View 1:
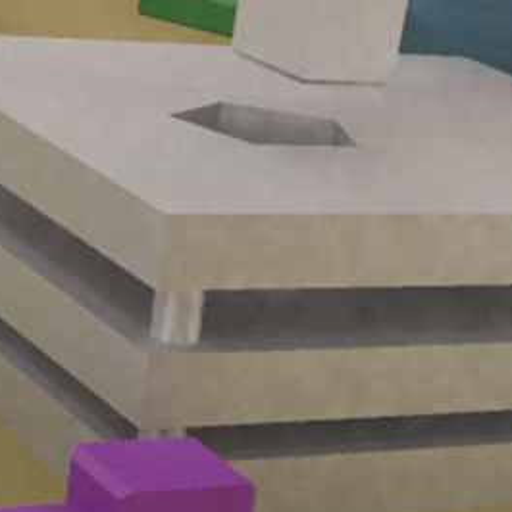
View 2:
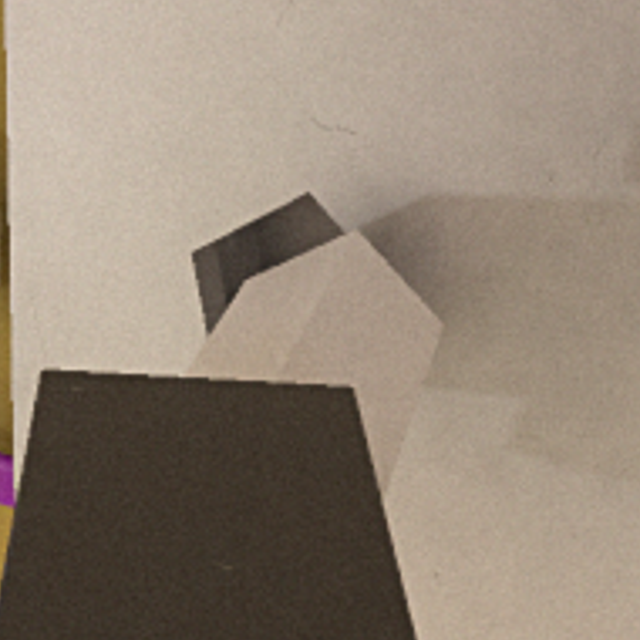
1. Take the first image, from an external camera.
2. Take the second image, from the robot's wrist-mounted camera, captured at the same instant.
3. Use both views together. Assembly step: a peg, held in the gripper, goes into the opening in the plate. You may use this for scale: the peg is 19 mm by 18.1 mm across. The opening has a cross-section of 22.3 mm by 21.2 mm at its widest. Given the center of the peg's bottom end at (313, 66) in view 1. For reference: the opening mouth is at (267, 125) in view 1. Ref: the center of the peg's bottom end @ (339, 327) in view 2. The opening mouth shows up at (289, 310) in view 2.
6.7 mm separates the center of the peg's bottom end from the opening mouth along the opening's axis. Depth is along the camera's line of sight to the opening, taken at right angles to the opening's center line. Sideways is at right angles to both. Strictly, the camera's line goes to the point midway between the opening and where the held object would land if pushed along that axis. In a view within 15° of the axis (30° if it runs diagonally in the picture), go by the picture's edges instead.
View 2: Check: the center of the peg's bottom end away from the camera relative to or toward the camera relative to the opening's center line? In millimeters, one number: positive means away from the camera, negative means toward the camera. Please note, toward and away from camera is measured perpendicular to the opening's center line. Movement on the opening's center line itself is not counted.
-4.2
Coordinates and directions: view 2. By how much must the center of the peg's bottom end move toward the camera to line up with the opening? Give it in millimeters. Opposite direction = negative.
-4.2
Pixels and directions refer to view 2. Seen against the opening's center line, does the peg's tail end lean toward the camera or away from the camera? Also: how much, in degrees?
5 degrees away
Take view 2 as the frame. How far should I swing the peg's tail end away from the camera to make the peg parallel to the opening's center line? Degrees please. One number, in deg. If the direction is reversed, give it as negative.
-5
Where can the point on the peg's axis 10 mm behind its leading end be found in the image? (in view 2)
(314, 379)
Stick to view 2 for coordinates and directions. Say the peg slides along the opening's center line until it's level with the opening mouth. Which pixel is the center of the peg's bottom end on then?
(353, 302)
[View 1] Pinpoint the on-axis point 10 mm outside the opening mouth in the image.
(278, 39)
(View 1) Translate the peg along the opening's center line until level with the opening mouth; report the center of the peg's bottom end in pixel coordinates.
(305, 122)
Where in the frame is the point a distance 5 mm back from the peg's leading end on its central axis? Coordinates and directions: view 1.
(320, 24)
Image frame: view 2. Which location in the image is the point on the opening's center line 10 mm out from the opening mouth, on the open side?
(264, 347)
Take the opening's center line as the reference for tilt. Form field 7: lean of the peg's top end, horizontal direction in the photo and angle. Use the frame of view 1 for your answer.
Right, 2°
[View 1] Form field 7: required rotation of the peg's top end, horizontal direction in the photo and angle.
Left, 2°
